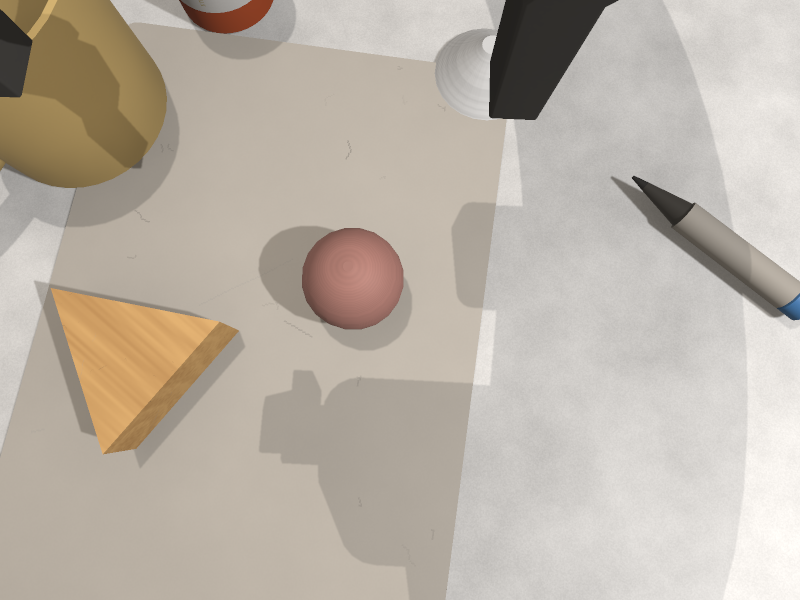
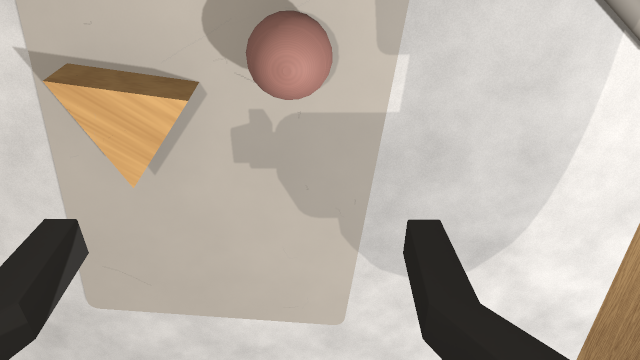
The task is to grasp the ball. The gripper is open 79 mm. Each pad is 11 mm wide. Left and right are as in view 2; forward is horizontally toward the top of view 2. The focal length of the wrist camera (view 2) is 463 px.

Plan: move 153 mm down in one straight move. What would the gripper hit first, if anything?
Nothing

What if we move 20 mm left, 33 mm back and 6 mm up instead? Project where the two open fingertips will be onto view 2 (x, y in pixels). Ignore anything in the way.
(35, 345) and (324, 346)

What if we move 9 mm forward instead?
(73, 208) and (408, 209)

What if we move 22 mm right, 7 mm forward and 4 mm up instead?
(161, 223) and (505, 224)

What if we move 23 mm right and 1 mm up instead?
(174, 238) and (497, 238)

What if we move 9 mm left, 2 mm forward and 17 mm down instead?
(74, 192) and (363, 193)

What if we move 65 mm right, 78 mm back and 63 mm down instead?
(335, 280) and (509, 281)
